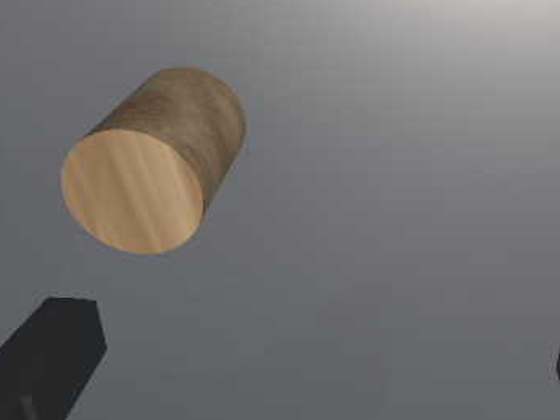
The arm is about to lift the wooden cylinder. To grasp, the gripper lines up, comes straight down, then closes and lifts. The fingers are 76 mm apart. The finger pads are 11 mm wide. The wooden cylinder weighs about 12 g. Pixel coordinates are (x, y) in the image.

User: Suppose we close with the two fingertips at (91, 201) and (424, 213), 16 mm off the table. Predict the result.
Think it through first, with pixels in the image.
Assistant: Way in: clear.
The fingers overlap it by 21 mm from their tips.
They only catch its edge, so the first finger pushes it aside.
Answer: A finger catches its edge, and pushes it aside.
